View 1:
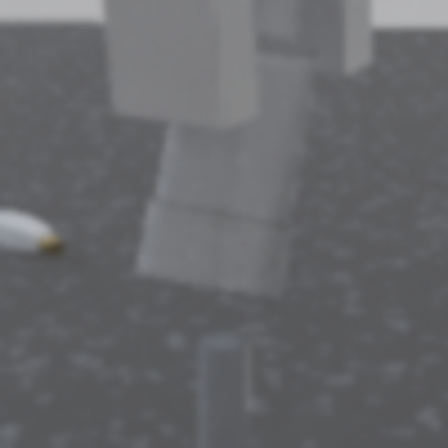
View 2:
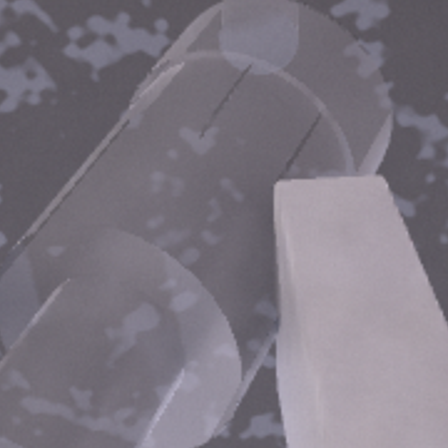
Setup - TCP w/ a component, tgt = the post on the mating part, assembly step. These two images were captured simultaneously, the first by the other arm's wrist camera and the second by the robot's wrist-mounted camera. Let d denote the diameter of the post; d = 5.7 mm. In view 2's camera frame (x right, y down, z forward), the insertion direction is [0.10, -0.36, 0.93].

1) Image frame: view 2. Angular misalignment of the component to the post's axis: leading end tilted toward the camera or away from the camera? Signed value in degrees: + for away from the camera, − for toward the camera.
-1
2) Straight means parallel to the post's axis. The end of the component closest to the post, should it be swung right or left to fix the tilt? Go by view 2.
It should be swung left.
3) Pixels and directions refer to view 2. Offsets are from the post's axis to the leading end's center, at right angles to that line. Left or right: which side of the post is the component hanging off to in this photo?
right
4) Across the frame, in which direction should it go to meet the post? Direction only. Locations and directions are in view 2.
left
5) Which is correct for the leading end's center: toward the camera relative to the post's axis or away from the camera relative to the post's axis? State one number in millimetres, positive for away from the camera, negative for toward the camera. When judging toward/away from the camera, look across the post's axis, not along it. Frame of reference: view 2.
+1
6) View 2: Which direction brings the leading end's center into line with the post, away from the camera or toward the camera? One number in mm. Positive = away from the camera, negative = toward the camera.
-1
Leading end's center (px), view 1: [208, 289]
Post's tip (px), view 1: [225, 341]
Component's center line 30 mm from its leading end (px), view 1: [259, 21]
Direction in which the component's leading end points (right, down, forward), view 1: [-0.19, 0.98, 0.00]
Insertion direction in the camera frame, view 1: [-0.02, 0.96, 0.29]
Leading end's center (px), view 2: [280, 98]
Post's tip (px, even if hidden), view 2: [258, 40]
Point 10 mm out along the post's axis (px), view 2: [256, 110]
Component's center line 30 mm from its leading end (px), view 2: [95, 367]
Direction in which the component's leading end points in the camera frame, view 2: [0.42, -0.35, 0.84]
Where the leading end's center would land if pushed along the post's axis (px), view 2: [280, 56]
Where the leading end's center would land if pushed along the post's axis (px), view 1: [207, 342]
